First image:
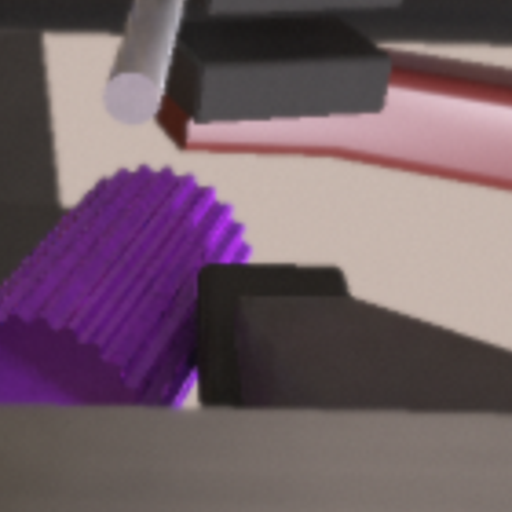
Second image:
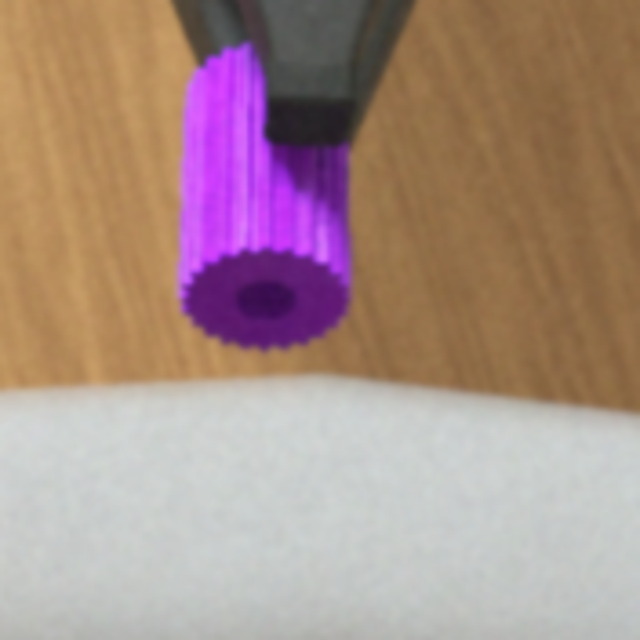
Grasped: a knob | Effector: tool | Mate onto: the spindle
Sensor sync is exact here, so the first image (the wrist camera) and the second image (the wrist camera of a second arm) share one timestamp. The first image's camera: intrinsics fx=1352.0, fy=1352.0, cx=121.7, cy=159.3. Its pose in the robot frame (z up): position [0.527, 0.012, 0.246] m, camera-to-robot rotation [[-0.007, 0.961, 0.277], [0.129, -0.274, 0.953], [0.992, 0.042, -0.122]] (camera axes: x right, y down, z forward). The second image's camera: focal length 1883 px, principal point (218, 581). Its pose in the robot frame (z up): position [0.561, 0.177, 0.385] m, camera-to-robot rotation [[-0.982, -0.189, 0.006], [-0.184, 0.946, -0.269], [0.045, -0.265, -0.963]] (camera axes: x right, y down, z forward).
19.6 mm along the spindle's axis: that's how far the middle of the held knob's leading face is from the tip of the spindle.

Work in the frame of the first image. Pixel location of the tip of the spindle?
(131, 99)

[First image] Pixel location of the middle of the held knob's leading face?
(162, 250)

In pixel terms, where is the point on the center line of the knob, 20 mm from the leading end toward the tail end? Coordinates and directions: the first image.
(58, 390)

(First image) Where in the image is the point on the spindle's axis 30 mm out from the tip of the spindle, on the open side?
(85, 263)

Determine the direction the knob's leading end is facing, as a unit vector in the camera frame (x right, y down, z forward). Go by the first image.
[0.36, -0.40, 0.84]

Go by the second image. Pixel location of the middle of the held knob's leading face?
(265, 300)

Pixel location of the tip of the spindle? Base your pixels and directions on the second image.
(308, 537)

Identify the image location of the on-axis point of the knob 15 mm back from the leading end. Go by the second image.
(266, 166)

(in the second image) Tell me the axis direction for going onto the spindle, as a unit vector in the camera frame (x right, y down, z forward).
[-0.03, 0.97, -0.25]

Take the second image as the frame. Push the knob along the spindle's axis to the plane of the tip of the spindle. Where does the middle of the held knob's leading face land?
(259, 520)

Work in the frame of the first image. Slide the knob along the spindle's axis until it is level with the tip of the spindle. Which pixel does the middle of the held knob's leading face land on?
(181, 146)

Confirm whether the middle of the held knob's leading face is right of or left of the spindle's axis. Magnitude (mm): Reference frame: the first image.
Right, 5.3 mm

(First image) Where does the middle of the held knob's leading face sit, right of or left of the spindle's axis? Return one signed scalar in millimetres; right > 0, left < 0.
5.3

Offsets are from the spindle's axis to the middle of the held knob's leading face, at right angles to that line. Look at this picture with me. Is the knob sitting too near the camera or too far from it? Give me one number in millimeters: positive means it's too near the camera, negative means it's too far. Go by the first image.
-3.4 mm

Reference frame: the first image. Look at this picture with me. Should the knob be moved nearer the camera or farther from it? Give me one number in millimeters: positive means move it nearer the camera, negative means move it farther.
+3.4 mm

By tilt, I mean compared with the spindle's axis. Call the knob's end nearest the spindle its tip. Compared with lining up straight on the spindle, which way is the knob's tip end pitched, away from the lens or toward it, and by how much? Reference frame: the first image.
Toward the lens, 3°

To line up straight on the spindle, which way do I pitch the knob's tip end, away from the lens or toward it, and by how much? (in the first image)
Away from the lens, 3°

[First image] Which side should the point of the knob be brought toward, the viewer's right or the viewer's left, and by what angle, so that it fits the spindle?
The viewer's left, 14°

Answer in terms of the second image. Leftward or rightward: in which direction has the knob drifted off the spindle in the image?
Leftward

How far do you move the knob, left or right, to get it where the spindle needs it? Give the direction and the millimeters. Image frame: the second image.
4.1 mm right
